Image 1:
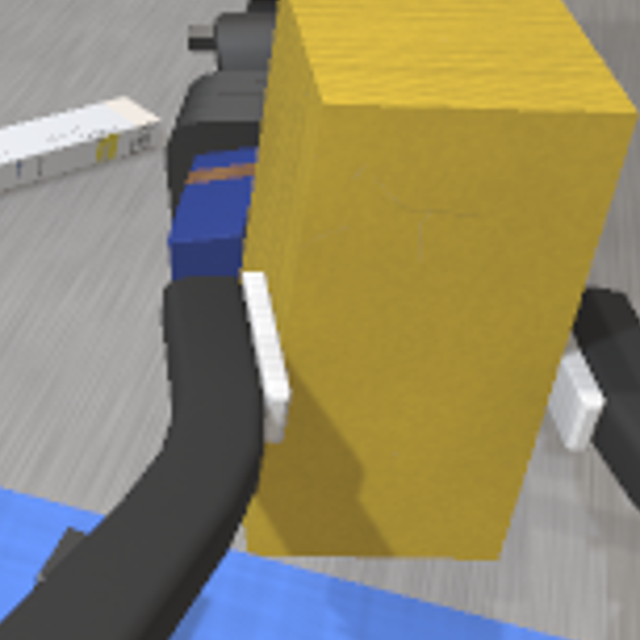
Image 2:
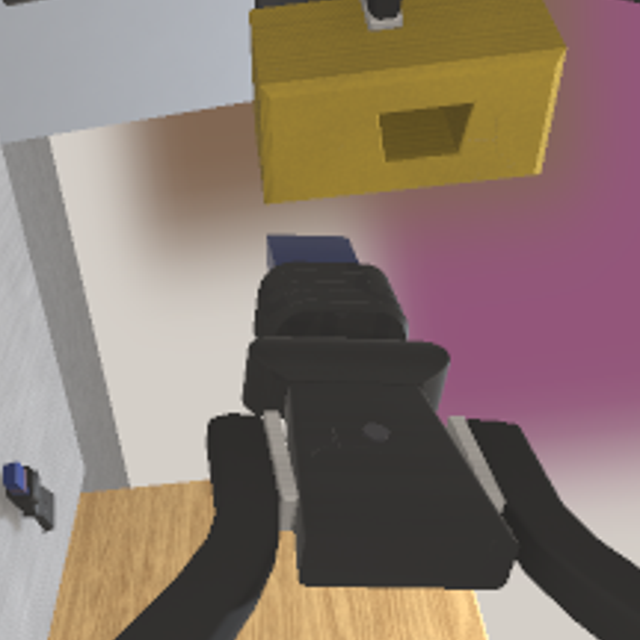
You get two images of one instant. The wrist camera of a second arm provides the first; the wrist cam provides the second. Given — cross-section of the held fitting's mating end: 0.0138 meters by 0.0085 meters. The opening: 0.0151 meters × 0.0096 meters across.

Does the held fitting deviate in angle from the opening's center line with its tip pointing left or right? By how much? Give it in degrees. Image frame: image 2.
left, 6°

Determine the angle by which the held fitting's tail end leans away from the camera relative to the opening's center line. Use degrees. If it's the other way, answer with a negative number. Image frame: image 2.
-14

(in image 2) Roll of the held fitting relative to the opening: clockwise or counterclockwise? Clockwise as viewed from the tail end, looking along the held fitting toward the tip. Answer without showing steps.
clockwise

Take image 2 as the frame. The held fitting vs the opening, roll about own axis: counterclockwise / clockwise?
clockwise

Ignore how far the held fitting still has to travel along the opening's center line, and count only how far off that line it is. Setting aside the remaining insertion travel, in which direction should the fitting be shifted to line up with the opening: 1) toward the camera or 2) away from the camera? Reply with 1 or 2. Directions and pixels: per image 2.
1

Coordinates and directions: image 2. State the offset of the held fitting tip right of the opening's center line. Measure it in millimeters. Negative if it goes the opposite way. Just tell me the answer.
-23.4
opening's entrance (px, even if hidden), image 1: (374, 180)
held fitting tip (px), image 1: (207, 283)
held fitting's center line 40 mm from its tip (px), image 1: (259, 109)
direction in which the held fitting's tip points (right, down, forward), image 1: [-0.25, 0.62, -0.74]
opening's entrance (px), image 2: (423, 134)
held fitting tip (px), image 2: (303, 257)
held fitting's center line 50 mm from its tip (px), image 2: (360, 424)
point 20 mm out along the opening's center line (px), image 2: (446, 211)
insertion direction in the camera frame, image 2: [0.00, -0.78, 0.62]
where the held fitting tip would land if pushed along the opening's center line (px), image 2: (295, 211)
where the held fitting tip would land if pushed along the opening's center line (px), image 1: (218, 349)

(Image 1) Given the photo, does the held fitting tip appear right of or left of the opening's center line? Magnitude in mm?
left, 19.3 mm

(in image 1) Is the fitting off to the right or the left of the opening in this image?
The left

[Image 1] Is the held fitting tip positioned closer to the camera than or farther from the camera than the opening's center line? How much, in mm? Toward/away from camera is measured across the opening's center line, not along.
farther, 15.7 mm

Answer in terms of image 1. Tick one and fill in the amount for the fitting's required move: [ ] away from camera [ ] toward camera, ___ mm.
Toward camera, 15.7 mm
